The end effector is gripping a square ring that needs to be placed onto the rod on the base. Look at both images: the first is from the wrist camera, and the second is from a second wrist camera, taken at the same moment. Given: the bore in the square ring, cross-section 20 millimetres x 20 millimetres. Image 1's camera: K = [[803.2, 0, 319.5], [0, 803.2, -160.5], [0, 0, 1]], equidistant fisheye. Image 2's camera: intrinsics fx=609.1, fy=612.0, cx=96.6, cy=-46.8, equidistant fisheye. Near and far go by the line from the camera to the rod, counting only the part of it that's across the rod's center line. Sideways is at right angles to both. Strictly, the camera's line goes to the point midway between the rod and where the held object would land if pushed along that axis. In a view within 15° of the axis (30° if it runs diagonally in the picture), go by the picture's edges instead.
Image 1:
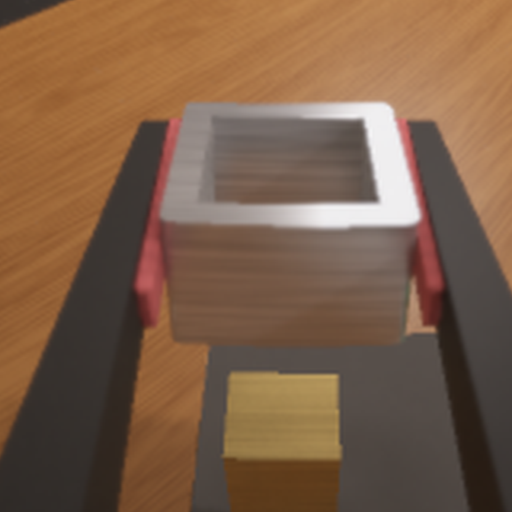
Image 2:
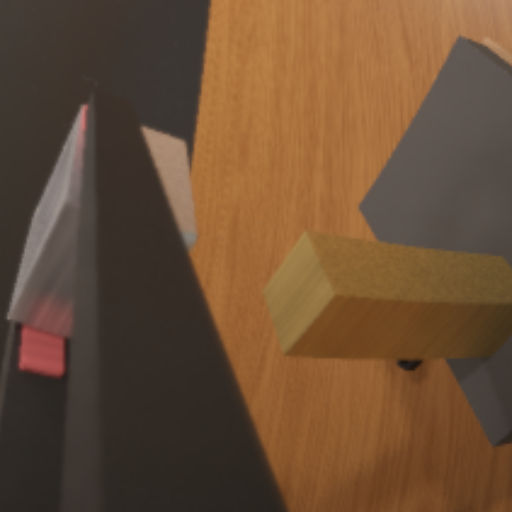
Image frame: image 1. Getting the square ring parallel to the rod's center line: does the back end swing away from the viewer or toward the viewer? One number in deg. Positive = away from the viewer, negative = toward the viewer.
-6

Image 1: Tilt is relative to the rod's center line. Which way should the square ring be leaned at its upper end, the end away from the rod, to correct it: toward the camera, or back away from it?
Toward the camera

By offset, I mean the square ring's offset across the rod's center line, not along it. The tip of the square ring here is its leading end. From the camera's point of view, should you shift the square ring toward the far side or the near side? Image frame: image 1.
The near side

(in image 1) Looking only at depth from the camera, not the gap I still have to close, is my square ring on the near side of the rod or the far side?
It's on the far side.

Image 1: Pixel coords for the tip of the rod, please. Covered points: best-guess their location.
(282, 415)

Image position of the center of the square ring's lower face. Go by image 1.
(287, 276)

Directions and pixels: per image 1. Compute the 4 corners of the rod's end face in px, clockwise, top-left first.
(229, 372), (336, 373), (340, 459), (222, 457)

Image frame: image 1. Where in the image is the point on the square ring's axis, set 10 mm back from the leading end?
(288, 216)

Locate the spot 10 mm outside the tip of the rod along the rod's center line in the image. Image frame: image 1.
(281, 377)

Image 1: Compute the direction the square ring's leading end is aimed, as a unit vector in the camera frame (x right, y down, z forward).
[-0.03, 0.99, 0.16]

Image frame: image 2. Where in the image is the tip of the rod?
(295, 292)

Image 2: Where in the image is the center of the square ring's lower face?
(155, 245)

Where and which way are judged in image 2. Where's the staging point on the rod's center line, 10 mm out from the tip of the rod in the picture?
(246, 286)

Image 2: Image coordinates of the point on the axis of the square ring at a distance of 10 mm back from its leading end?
(98, 227)

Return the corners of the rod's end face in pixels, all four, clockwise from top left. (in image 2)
(305, 230), (334, 294), (283, 356), (262, 290)

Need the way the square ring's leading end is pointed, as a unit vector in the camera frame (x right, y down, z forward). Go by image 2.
[0.93, 0.37, 0.03]

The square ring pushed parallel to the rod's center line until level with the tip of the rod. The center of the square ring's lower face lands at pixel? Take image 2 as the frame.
(290, 269)

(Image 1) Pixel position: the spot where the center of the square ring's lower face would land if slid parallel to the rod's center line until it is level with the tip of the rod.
(289, 389)

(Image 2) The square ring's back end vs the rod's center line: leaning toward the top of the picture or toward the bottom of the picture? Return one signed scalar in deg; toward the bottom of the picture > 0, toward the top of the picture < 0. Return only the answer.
-5

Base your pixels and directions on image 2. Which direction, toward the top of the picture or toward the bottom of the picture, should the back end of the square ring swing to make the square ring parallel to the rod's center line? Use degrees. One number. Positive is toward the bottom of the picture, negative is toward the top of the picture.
5
